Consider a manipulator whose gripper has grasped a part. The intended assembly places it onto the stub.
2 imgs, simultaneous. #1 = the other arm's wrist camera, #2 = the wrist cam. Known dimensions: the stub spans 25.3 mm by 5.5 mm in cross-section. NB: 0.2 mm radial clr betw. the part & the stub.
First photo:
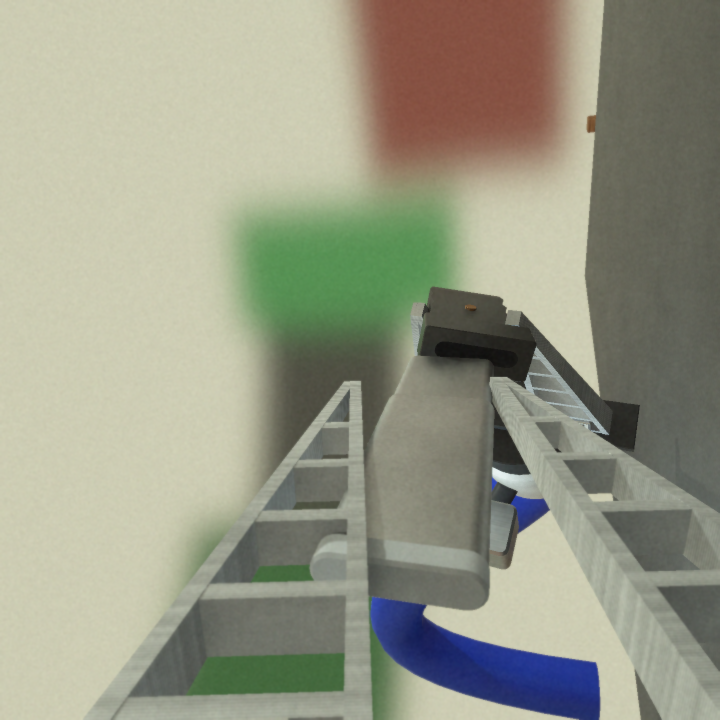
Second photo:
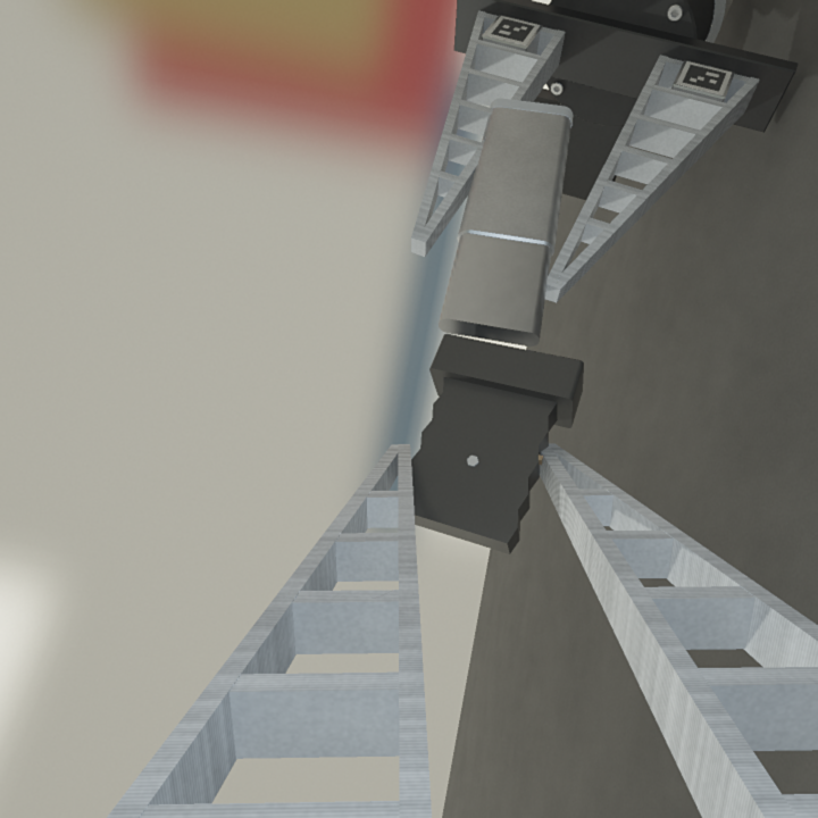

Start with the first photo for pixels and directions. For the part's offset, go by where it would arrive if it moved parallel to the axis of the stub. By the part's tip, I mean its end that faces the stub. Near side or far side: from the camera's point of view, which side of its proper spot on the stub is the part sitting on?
Near side
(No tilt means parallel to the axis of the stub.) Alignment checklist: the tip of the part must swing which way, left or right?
left
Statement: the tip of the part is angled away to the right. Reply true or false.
true
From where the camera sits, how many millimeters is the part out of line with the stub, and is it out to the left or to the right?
7 mm, to the right
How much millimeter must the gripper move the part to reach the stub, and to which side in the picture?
7 mm to the left
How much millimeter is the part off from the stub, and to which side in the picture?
7 mm to the right
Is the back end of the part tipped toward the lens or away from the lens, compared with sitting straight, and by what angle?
Toward the lens, 6.8°
